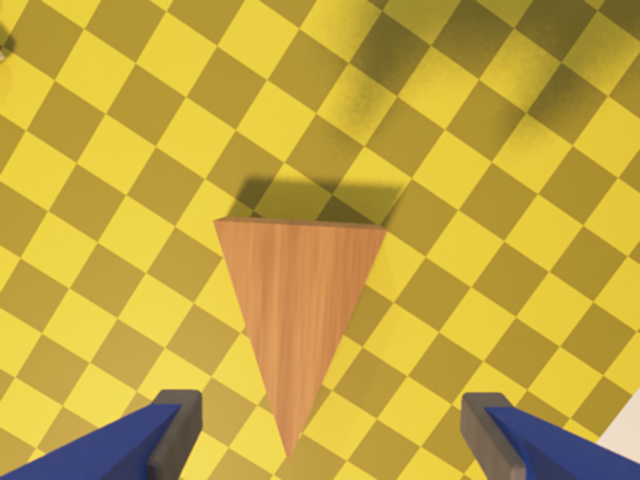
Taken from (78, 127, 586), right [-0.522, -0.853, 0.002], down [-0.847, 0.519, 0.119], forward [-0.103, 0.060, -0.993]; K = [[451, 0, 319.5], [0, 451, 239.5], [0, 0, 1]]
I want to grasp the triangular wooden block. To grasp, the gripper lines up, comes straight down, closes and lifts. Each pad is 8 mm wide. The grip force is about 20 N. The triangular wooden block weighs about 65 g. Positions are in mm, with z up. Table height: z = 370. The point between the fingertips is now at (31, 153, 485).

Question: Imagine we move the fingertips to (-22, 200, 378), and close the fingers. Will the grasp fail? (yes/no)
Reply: no

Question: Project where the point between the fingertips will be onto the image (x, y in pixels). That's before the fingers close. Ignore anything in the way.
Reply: (298, 438)

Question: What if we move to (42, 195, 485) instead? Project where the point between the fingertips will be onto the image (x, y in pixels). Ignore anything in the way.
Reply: (155, 458)

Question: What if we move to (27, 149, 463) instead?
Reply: (347, 376)

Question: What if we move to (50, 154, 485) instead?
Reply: (283, 345)

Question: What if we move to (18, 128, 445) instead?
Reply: (413, 343)
